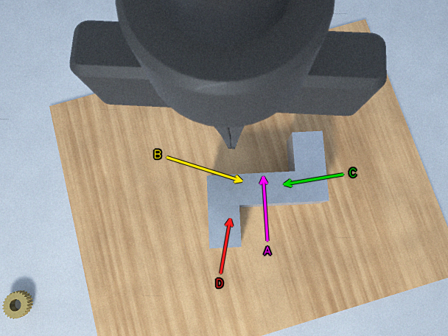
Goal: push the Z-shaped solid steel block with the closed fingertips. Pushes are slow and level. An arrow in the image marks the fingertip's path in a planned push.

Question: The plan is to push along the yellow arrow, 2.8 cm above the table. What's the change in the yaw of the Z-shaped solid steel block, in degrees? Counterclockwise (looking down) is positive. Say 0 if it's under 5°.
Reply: 9
